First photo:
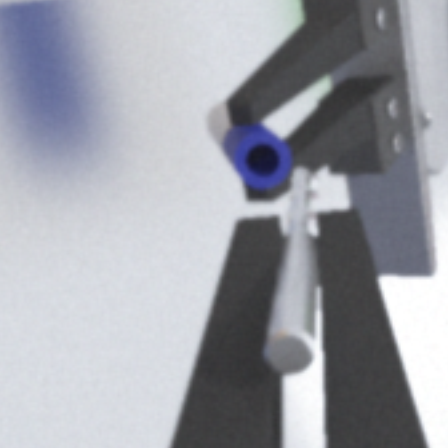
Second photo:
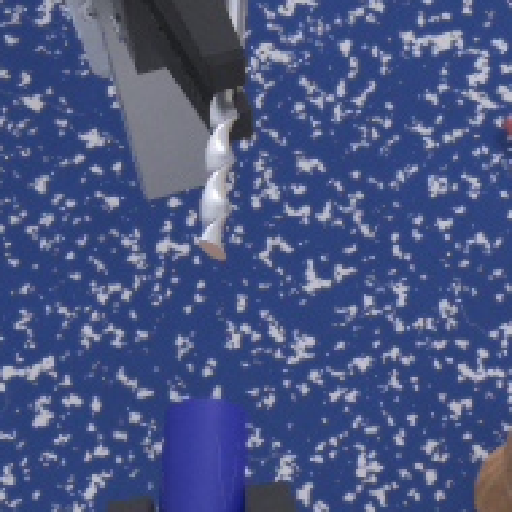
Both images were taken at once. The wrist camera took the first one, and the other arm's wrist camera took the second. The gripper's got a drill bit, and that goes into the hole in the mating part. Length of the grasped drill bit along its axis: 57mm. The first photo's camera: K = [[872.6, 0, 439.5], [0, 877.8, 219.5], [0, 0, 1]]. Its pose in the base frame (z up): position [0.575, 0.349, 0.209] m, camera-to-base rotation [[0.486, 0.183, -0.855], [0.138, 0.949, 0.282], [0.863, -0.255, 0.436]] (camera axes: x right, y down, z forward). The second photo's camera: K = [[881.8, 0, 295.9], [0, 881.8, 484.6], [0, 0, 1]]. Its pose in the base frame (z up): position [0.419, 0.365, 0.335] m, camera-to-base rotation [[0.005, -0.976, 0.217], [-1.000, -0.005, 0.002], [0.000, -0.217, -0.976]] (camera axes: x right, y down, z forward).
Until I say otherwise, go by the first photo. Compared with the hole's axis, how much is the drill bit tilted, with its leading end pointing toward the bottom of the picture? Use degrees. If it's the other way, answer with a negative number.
-2

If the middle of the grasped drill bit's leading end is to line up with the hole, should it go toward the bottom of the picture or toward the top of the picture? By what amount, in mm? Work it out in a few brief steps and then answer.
Leading end at (306, 176), hole at (263, 160)
Gap along the axis ≈ 18.8 mm
Pushed straight in, it lands at (282, 155)
Its miss has a component of 4.3 px toward the top of the picture
Scale that way ≈ 6.51 px/mm
Offset = 4.3 / 6.51 = 0.7 mm
Answer: 0.7 mm down

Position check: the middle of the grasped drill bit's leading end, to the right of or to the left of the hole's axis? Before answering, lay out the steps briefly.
Leading end at (306, 176), hole at (263, 160)
Gap along the axis ≈ 18.8 mm
Pushed straight in, it lands at (282, 155)
Its miss has a component of 20.0 px to the right
Scale that way ≈ 6.58 px/mm
Offset = 20.0 / 6.58 = 3.0 mm
Answer: right

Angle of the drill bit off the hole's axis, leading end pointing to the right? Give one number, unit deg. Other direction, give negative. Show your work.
Leading end at (306, 176)
50 mm back along its center line: (293, 317)
If it were straight, that would be at (427, 287)
The difference has a component of 131.3 px to the left
At about 12.22 px/mm, that's 131.3 / 12.22 = 10.7 mm
Its rear end leans asin(10.7 / 50) = 12° that way, so its leading end points to the right
Answer: 12
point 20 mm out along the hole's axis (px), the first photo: (285, 184)
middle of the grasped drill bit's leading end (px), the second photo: (212, 250)
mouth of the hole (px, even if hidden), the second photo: (206, 416)
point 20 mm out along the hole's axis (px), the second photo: (213, 258)
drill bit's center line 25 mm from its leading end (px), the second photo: (224, 116)
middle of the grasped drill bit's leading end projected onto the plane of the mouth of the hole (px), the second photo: (205, 402)

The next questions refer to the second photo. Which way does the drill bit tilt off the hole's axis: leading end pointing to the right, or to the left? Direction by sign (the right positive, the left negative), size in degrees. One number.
-1

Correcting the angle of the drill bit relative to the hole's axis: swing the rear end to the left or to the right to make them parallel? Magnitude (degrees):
1° left

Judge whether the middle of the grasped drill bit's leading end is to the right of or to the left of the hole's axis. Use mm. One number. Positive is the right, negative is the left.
-0.2

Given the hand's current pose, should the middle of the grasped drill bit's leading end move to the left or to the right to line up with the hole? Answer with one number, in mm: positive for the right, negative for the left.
0.2
